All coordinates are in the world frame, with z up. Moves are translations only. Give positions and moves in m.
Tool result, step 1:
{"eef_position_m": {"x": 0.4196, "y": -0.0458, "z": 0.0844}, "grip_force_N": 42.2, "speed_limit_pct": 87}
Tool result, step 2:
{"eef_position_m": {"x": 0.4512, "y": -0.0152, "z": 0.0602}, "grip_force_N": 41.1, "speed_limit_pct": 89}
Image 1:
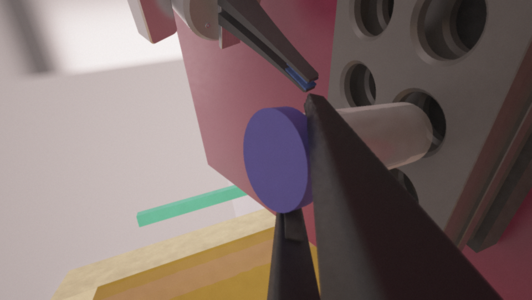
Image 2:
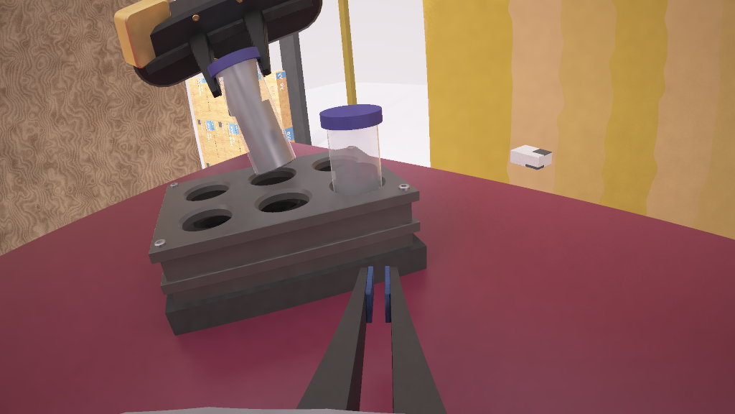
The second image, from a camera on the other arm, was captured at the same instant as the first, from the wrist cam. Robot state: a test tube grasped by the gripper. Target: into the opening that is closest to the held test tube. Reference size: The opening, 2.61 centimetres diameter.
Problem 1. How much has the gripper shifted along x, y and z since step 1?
{"x": 0.0316, "y": 0.0306, "z": -0.0242}

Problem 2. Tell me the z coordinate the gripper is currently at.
0.0602
